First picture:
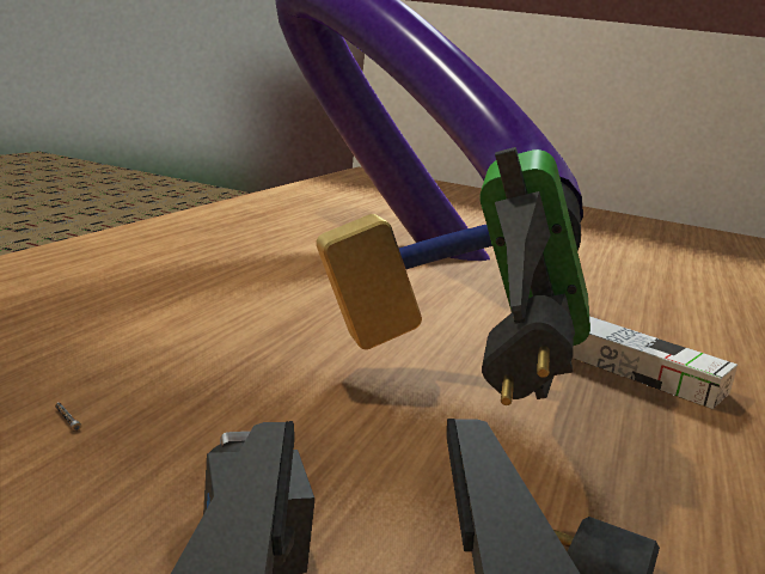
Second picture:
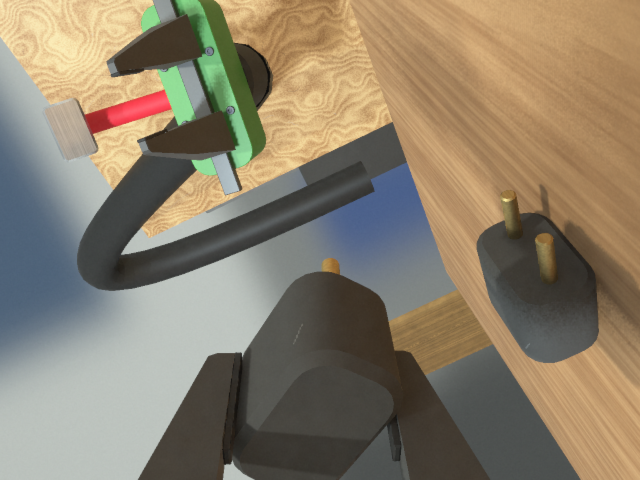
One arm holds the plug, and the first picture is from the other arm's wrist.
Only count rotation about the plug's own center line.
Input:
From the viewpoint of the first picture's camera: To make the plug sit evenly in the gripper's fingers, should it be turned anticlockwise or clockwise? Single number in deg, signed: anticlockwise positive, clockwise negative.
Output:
-30
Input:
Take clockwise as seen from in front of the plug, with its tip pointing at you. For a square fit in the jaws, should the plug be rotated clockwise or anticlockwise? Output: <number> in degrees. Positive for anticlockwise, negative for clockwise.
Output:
-30
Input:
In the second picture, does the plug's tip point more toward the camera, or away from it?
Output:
away
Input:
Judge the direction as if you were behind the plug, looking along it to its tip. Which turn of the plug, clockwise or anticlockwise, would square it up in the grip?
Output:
anticlockwise
